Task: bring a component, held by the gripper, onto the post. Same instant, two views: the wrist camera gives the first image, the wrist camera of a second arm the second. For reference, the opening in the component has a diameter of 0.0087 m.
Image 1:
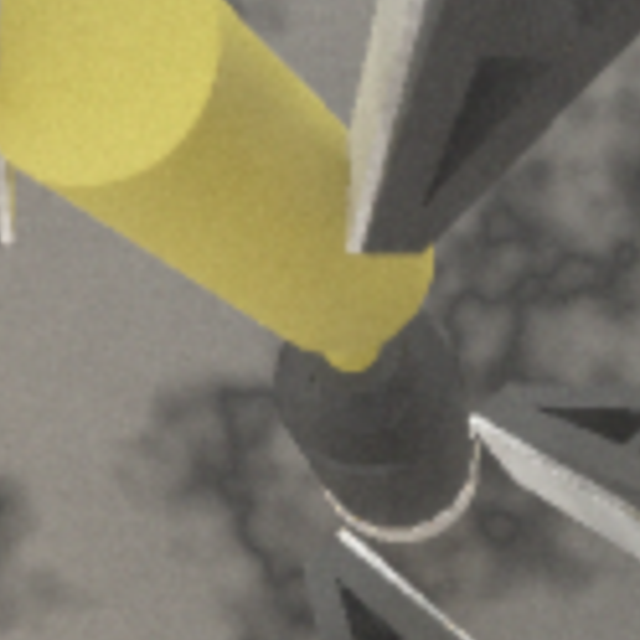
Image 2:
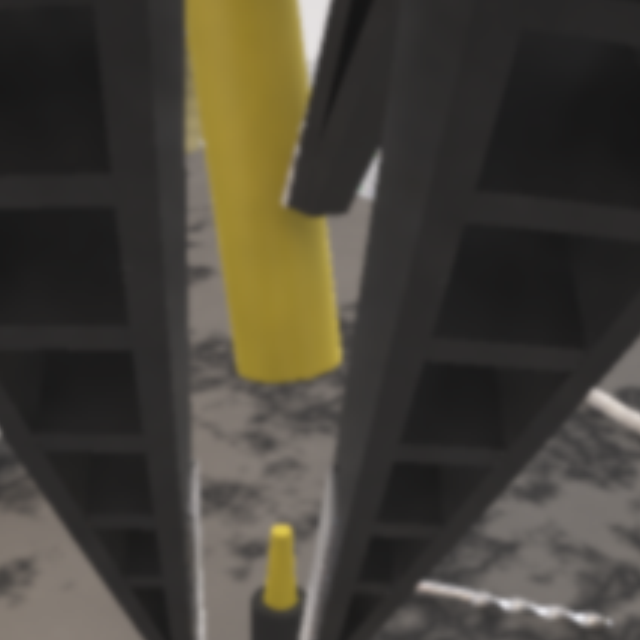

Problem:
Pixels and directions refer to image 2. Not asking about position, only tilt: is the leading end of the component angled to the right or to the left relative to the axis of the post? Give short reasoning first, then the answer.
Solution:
Leading end at (289, 366)
30 mm back along its center line: (251, 77)
If it were straight, that would be at (295, 78)
The difference has a component of 44.4 px to the left
At about 10.74 px/mm, that's 44.4 / 10.74 = 4.1 mm
Its rear end leans asin(4.1 / 30) = 8° that way, so its leading end points to the right
Answer: Right
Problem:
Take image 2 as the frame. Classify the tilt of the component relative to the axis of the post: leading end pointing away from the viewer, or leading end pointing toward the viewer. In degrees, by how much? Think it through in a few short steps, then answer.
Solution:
If it were straight, the component would be seen about 66° from end-on
It's seen about 72° from end-on
Its rear end leans 72 - 66 = 6° away from the viewer, so its leading end points toward the viewer
Answer: Toward, 6°
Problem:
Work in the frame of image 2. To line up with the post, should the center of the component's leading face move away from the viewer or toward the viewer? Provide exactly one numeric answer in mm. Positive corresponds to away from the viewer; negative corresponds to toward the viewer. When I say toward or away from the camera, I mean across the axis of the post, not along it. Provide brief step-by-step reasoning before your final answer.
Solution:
Image 2: leading end at (289, 366), post at (281, 530)
Image 1: leading end at (341, 260), post at (340, 314)
Let g be the gap along the axis, d the offset away from image 2's camera, and s the offset to the right in image 2
s ≈ 0.6 mm
In image 2 it looks 17.1 mm out along the axis: 0.84 g + 0.55 d = 17.1
In image 1 it looks 2.8 mm out along the axis: 0.21 g + 0.93 d + 0.3 s = 2.8
Solving: g = 21.7 mm, d = -2.1 mm
Answer: 2.1
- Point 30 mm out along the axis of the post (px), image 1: (295, 203)
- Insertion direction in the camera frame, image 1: [0.12, 0.26, 0.96]
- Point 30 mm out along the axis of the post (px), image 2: (285, 285)
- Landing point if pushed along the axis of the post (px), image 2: (286, 540)
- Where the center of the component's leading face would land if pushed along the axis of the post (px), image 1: (367, 333)
